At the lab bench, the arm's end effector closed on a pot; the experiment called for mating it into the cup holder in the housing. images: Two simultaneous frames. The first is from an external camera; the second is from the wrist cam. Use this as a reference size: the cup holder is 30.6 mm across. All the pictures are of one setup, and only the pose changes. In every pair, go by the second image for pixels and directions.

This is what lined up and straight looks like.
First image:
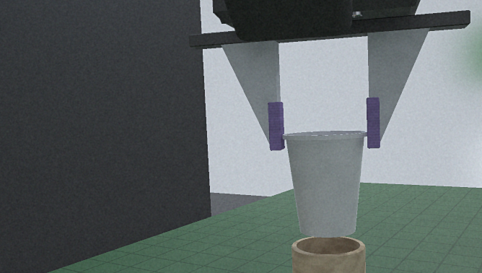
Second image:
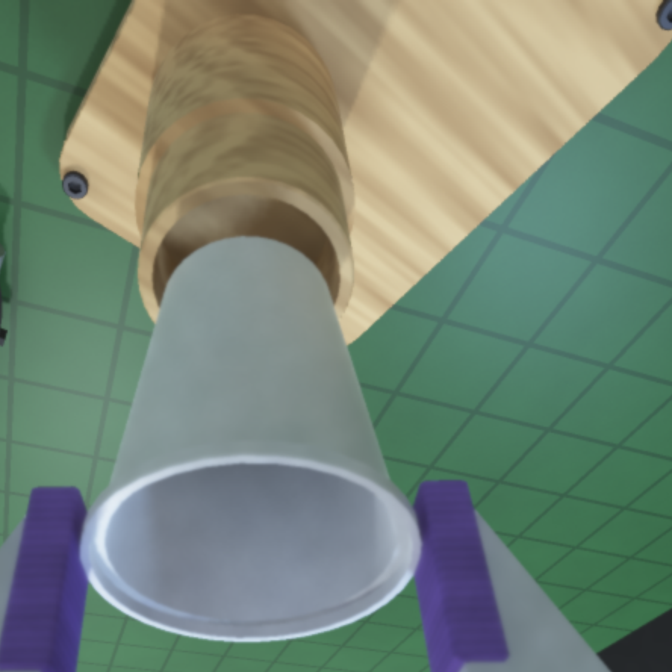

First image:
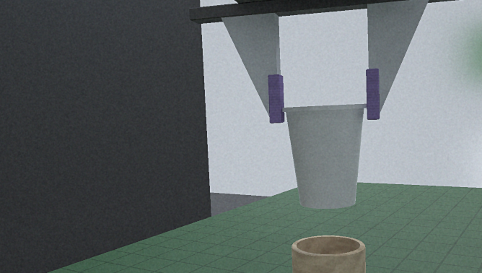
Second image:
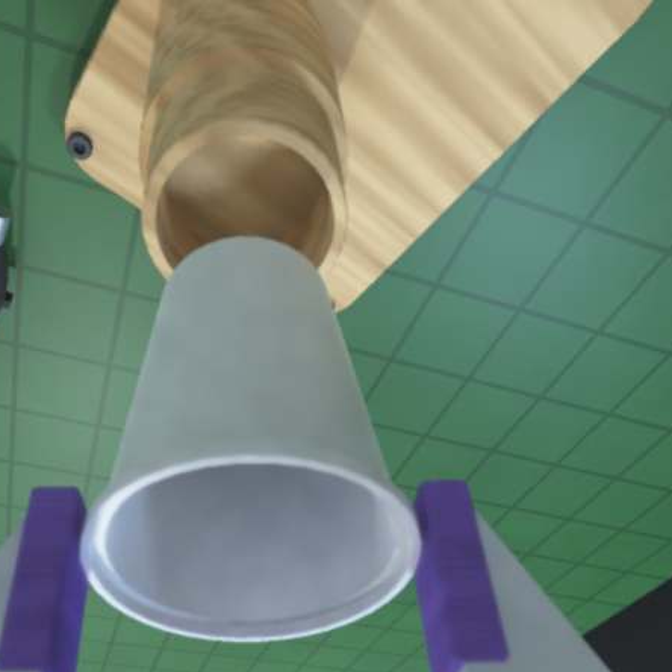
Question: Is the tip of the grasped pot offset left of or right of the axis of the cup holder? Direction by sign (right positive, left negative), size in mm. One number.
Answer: -0.2

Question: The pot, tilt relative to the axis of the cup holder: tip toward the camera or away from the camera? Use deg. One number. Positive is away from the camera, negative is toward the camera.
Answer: 0

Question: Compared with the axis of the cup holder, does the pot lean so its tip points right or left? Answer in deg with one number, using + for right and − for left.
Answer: 0

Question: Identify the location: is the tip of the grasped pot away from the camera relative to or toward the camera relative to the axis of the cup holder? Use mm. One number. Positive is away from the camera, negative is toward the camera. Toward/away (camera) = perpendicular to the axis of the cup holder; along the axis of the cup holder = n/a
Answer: 2.0
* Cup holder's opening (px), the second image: [245, 229]

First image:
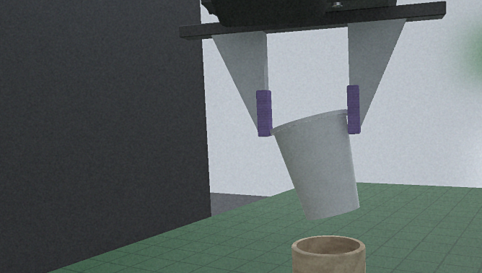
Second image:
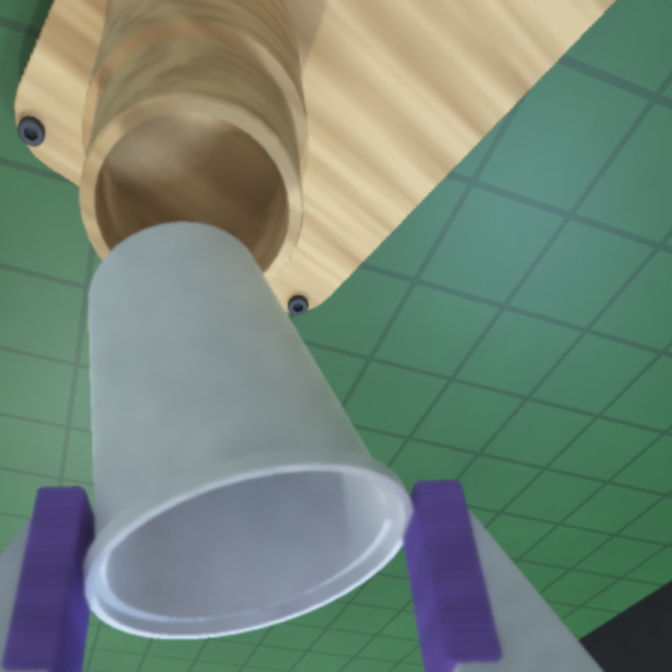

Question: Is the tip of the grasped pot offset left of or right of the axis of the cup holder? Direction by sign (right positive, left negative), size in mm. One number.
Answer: -1.7

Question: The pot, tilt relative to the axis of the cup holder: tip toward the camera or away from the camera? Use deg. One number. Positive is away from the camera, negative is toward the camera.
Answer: -3

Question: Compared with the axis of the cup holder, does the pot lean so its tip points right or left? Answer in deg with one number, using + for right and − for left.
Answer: -14

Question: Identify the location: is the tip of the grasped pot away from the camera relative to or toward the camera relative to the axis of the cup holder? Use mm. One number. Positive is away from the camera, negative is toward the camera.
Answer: 5.1
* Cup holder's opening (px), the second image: [192, 216]

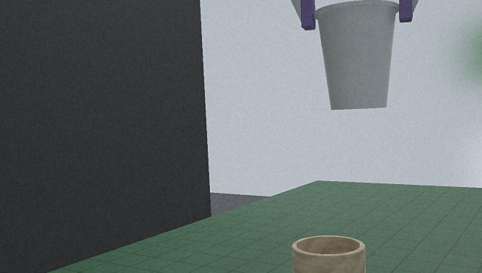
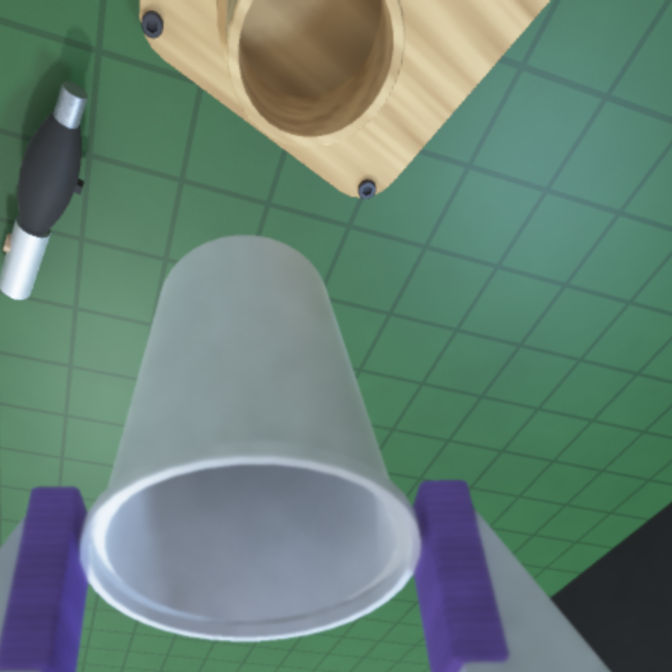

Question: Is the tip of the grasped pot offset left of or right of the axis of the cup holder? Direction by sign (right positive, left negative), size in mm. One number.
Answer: -16.6

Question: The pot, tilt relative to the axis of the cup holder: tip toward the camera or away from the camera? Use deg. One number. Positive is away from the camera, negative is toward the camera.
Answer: -1

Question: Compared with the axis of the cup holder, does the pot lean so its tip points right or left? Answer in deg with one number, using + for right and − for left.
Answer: 0

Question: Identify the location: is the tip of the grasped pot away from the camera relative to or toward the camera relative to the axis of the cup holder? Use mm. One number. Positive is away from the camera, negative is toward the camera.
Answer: 9.0
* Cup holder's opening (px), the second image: [315, 55]

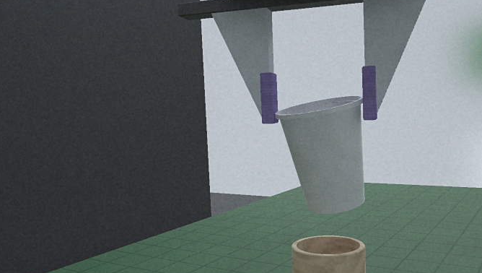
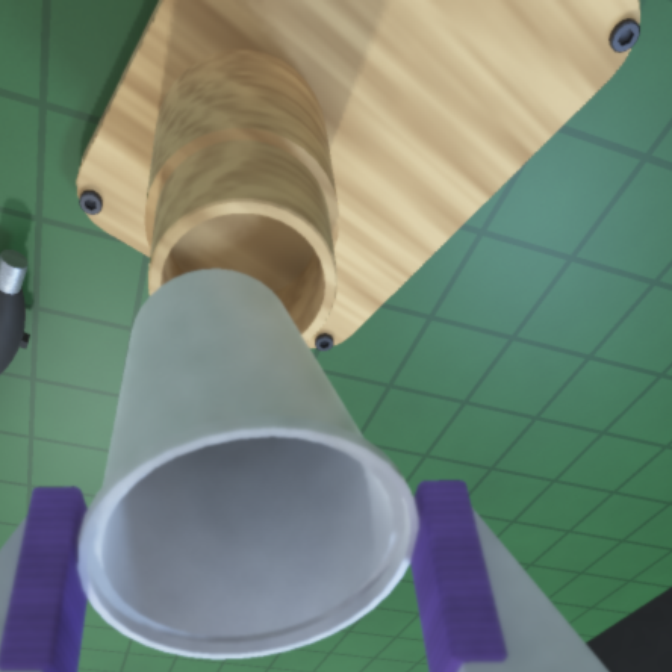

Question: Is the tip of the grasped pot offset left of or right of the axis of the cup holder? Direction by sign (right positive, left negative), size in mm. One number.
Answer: -5.2

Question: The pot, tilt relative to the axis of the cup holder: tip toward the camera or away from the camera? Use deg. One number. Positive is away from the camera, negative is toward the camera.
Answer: 8

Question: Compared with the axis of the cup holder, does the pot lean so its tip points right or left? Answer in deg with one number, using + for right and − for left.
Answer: -7

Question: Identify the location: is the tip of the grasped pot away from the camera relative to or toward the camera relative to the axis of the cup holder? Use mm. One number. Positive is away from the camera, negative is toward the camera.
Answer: -4.6
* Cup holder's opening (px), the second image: [243, 291]

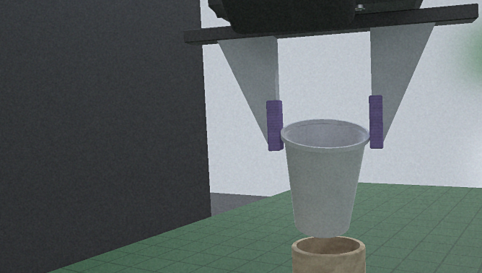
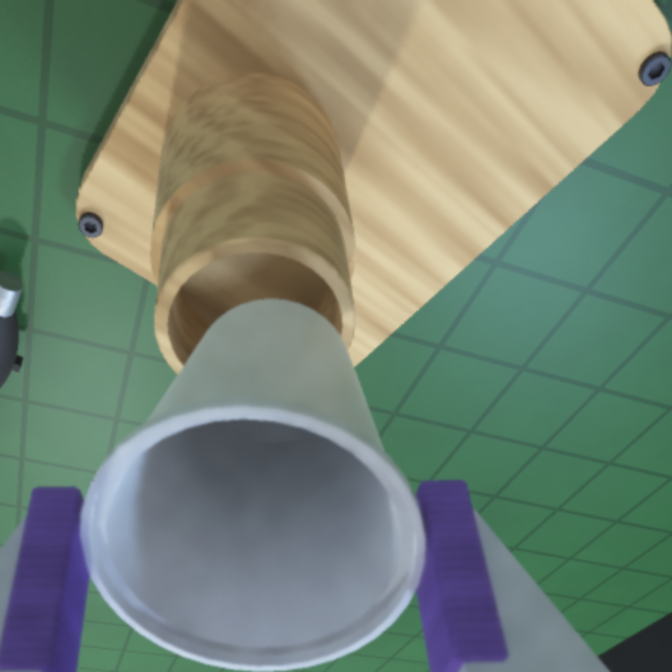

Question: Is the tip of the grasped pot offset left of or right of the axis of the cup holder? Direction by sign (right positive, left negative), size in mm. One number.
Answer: 2.7

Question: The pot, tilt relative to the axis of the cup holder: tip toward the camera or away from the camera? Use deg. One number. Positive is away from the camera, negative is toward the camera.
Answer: 16

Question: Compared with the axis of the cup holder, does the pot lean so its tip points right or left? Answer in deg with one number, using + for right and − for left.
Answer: 5

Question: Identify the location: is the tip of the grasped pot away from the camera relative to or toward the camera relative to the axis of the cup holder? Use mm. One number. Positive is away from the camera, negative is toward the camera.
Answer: 1.3
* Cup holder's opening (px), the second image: [255, 331]
